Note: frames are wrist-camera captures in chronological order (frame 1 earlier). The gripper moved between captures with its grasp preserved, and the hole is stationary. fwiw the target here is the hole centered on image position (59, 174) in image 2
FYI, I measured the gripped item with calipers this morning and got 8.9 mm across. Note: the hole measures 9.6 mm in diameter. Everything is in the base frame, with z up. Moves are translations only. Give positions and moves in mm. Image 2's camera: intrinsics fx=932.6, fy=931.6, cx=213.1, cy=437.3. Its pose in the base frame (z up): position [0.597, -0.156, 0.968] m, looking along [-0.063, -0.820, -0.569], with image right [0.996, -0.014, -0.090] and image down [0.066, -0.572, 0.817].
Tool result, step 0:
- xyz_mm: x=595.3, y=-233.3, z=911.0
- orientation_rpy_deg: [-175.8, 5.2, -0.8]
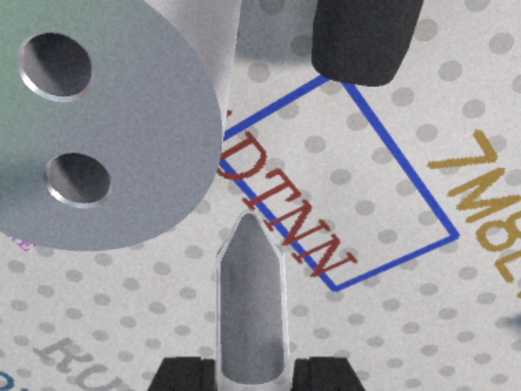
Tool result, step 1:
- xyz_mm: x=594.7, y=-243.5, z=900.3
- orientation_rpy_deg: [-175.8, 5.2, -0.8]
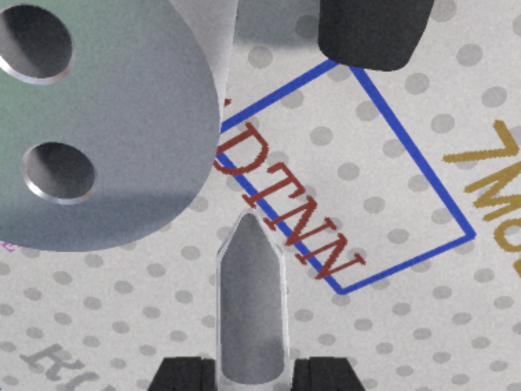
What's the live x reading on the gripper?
594.7 mm
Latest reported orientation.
[-175.8, 5.2, -0.8]
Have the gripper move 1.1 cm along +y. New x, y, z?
x=594.7, y=-232.5, z=900.3
